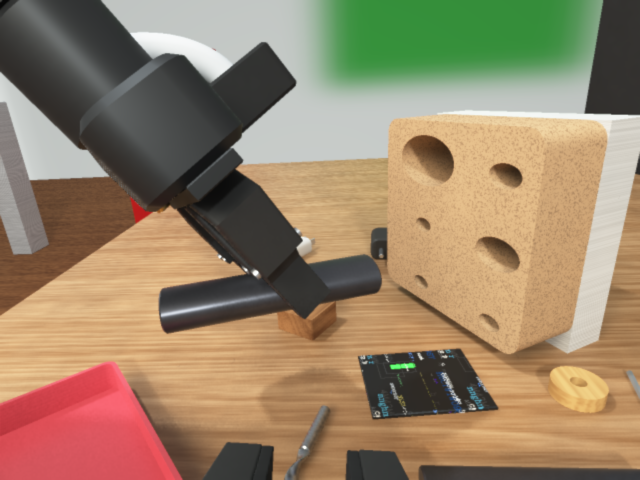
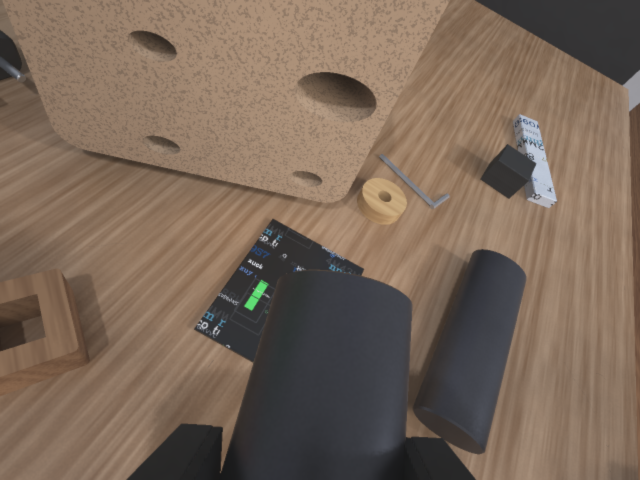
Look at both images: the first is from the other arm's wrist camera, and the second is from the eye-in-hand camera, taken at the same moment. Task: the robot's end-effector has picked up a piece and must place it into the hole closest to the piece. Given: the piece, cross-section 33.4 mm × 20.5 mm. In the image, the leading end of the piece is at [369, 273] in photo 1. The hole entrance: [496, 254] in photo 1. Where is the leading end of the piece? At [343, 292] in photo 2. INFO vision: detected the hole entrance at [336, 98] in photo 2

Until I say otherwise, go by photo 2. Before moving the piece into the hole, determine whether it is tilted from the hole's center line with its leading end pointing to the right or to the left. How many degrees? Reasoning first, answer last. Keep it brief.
Leading end at [343, 292]
30 mm back along its center line: [321, 422]
If it were straight, that would be at [342, 426]
The difference has a component of 21.4 px to the left
At about 4.98 px/mm, that's 21.4 / 4.98 = 4.3 mm
Its tail end leans asin(4.3 / 30) = 8° that way, so its leading end points to the right
=> 8 degrees right

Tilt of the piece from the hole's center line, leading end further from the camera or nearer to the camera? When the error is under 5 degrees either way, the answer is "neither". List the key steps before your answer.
Leading end at [343, 292]
30 mm back along its center line: [321, 422]
If it were straight, that would be at [342, 426]
The difference has a component of 0.9 px nearer to the camera
At about 0.76 px/mm, that's 0.9 / 0.76 = 1.2 mm
Its tail end leans asin(1.2 / 30) = 2° that way, so its leading end points further from the camera
=> neither

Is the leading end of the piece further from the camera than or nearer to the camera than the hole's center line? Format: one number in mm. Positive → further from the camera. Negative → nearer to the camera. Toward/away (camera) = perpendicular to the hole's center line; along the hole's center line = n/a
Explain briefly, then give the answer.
Photo 2: leading end at [343, 292], hole at [336, 98]
Photo 1: leading end at [369, 273], hole at [496, 254]
Let g be the gap along the axis, d the offset away from photo 2's camera, and s the offset to the right in photo 2
s ≈ 3.6 mm
In photo 2 it looks 44.4 mm out along the axis: 0.57 g + 0.82 d - 0.02 s = 44.4
In photo 1 it looks -7.5 mm across the axis (down is positive): 0.97 d + 0.22 s = -7.5
Solving: g = 90.3 mm, d = -8.5 mm
=> -8.5

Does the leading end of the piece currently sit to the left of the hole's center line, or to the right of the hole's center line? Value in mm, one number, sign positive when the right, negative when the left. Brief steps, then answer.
Leading end at [343, 292], hole at [336, 98]
Gap along the axis ≈ 90.8 mm
Pushed straight in, it lands at [345, 78]
Its miss has a component of 9.1 px to the right
Scale that way ≈ 2.55 px/mm
Offset = 9.1 / 2.55 = 3.6 mm
=> 3.6

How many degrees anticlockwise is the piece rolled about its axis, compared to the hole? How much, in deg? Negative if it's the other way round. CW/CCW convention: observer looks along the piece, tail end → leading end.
15

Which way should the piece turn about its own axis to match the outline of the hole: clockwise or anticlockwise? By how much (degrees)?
15 degrees clockwise
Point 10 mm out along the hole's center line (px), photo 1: [484, 257]
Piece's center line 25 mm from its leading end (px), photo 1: [323, 281]
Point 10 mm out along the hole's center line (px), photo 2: [335, 114]
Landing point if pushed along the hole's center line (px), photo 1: [498, 240]

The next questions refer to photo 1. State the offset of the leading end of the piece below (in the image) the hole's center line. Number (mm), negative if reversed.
-7.7
